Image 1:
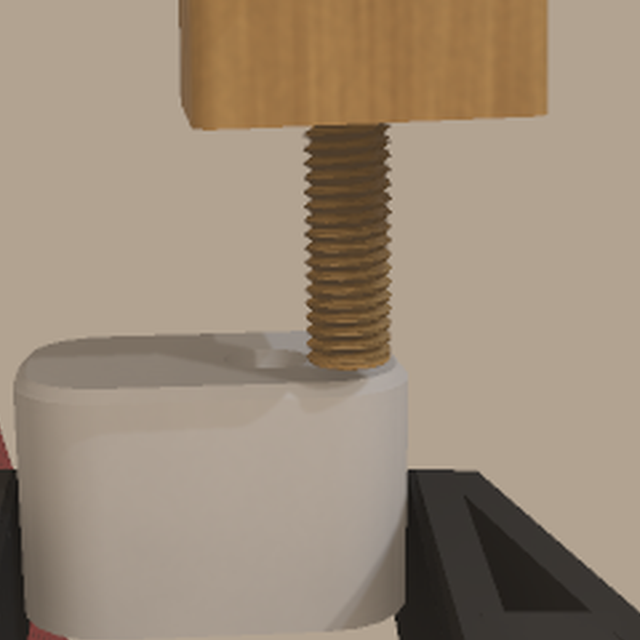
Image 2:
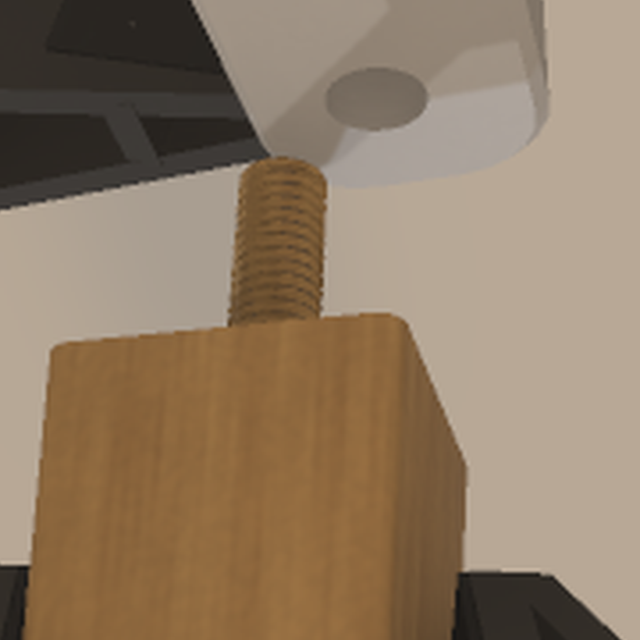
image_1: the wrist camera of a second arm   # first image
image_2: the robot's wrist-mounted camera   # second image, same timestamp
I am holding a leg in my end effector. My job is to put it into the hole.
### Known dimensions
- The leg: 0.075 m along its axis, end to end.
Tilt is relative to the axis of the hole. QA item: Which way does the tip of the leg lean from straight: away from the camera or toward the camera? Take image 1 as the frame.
The tip leans 2° away from the camera.
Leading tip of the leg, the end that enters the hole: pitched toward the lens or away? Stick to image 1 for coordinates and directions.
Away
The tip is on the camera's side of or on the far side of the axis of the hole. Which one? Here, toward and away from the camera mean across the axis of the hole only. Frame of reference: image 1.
Camera's side
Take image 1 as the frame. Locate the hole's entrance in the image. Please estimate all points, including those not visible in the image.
(266, 358)
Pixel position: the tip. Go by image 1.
(348, 359)
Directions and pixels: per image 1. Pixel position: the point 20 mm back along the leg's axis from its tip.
(346, 65)
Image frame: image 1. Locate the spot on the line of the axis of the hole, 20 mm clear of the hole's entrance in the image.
(264, 85)
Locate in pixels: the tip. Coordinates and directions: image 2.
(283, 181)
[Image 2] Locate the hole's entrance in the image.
(376, 100)
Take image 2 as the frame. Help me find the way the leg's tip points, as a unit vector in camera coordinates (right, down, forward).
[0.06, -0.90, 0.44]
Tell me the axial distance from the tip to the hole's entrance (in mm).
1.5 mm
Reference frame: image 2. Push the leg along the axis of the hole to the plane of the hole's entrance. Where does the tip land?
(283, 162)
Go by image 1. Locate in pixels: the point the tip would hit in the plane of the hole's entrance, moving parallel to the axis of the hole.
(348, 380)
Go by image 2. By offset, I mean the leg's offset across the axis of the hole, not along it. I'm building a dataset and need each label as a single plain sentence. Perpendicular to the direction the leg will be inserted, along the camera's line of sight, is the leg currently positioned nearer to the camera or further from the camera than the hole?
It is positioned further from the camera.
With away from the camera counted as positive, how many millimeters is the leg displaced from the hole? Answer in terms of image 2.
6.7 mm
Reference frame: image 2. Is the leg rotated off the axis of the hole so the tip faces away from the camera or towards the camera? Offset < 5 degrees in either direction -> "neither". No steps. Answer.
neither
